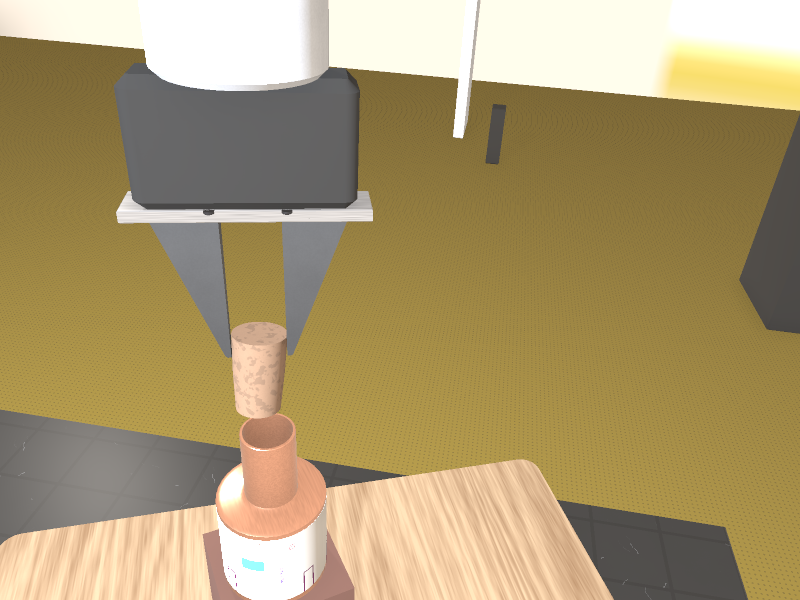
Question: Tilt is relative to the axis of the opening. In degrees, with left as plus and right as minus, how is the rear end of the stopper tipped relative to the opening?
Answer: -4°
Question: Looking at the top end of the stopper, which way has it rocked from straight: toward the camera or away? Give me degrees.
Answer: Away from the camera, 8°
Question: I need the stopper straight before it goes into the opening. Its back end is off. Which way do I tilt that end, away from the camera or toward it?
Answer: Toward the camera.
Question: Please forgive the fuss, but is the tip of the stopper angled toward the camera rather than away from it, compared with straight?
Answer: Yes
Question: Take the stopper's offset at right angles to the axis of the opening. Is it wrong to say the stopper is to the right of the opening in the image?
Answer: Yes
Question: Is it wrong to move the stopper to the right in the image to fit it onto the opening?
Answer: No
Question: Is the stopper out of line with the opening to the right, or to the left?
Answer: left
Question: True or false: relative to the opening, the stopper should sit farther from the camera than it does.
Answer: False
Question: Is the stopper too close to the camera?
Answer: No.
